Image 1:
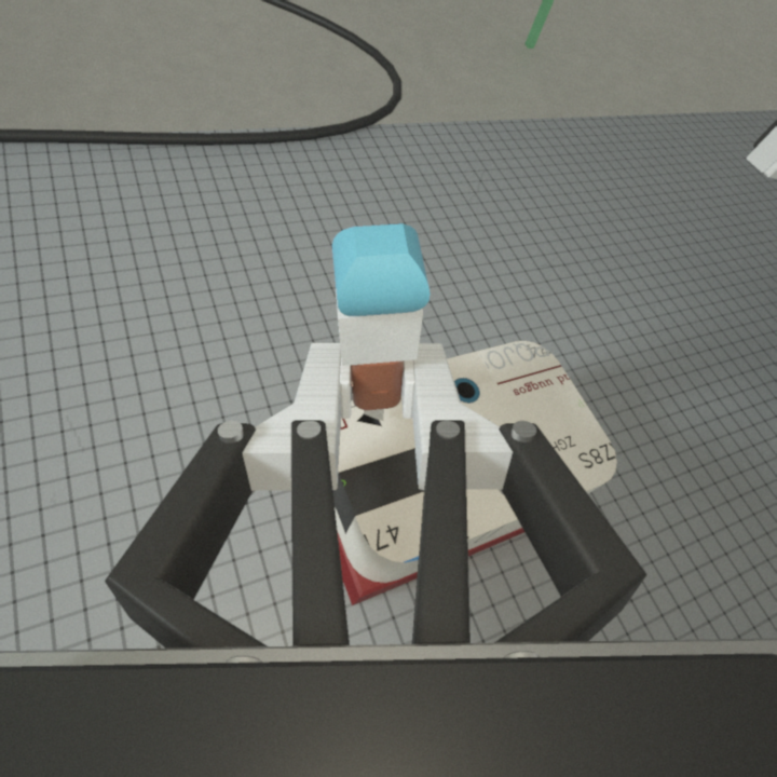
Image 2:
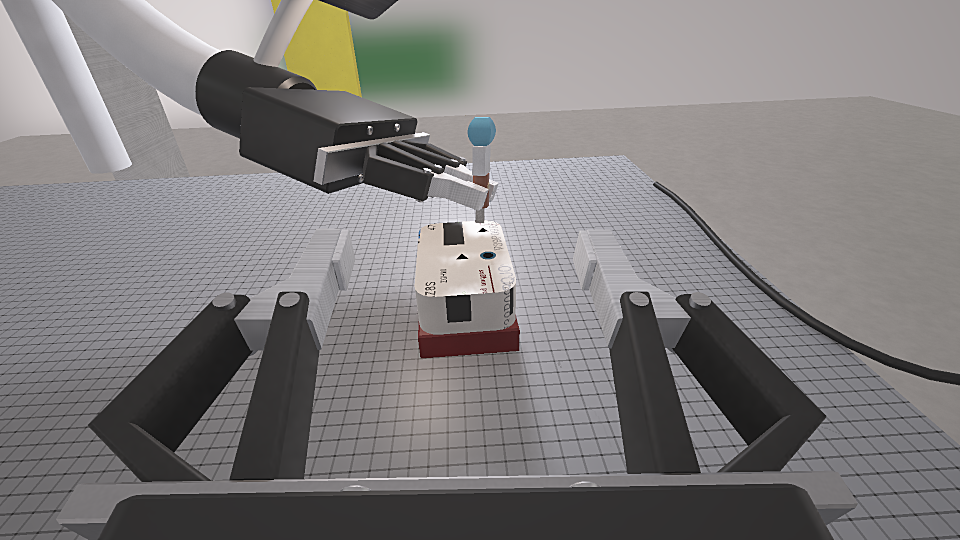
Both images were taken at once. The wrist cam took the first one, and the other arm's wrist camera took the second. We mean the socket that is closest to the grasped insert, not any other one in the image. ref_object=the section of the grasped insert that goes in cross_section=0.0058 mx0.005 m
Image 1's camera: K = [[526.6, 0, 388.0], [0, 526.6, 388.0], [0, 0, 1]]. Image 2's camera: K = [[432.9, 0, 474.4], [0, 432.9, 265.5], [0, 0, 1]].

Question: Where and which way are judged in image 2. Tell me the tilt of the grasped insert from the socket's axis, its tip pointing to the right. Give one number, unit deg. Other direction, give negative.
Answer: -3

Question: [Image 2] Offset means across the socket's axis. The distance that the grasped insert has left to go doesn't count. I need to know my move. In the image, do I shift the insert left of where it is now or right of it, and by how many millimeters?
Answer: Right of it, 1.5 mm

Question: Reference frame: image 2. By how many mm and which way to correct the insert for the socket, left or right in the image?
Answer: 1.5 mm right

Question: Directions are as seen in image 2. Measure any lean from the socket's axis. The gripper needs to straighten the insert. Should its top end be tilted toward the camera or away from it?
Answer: toward

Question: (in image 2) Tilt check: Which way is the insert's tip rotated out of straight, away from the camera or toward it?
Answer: The tip is rotated 10° toward the camera.

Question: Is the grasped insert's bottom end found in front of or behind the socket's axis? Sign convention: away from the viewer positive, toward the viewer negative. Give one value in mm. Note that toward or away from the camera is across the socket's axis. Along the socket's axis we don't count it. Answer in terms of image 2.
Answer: -0.1

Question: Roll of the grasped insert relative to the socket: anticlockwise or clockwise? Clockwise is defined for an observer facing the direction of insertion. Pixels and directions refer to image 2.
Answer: Clockwise

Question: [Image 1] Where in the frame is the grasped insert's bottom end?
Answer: [376, 412]

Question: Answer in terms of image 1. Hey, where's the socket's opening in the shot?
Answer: [370, 417]

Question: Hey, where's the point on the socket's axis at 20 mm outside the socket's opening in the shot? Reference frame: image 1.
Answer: [385, 380]

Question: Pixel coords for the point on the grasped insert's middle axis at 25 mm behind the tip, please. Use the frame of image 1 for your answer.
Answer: [377, 362]

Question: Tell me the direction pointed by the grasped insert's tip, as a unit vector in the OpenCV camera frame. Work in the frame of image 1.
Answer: [-0.03, 0.51, 0.86]

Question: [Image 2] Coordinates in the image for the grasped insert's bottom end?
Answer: [480, 222]

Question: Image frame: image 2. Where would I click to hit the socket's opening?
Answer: [482, 230]

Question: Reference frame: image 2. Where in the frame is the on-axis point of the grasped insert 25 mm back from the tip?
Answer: [481, 182]

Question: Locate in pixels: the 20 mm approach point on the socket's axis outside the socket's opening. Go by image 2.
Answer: [482, 200]

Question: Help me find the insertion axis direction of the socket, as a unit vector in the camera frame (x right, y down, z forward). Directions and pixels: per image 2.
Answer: [0.03, 0.85, 0.52]

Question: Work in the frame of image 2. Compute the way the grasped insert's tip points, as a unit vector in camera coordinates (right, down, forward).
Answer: [-0.01, 0.93, 0.36]

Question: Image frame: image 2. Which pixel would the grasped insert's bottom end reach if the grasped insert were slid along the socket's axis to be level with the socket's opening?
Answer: [480, 230]

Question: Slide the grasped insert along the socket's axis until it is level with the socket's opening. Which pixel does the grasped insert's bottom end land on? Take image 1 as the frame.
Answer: [372, 421]
